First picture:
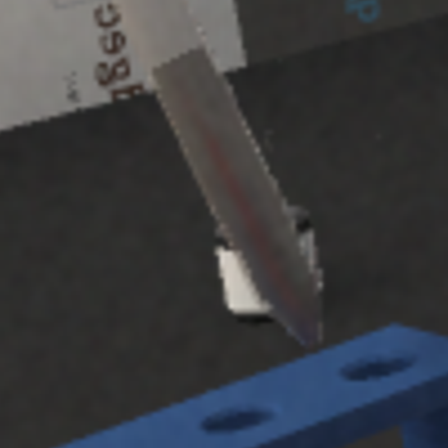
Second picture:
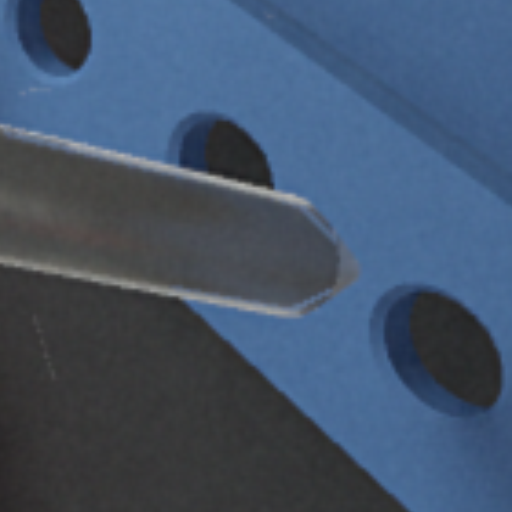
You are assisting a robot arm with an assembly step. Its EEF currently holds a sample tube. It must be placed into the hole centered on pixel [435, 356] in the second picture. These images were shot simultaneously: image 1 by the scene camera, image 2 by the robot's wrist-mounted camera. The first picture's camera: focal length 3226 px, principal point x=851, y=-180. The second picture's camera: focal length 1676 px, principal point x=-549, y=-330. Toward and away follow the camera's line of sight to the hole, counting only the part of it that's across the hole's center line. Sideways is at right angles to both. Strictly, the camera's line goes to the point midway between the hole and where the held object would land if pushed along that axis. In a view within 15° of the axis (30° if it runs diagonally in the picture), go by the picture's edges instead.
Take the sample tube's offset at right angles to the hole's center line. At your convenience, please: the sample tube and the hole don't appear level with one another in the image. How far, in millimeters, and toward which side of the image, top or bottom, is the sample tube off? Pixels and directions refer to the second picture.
Toward the top, 11 mm
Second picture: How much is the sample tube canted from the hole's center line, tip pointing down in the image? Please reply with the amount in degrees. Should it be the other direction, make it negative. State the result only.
15
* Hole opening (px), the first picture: x=377, y=366
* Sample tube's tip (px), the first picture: x=314, y=343
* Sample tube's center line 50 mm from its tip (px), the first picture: x=203, y=113
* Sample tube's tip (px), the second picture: x=347, y=268
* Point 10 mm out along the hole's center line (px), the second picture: x=381, y=375
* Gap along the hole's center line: 7 mm
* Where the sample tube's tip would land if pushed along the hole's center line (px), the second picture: x=383, y=257
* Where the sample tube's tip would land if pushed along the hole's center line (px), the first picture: x=320, y=377
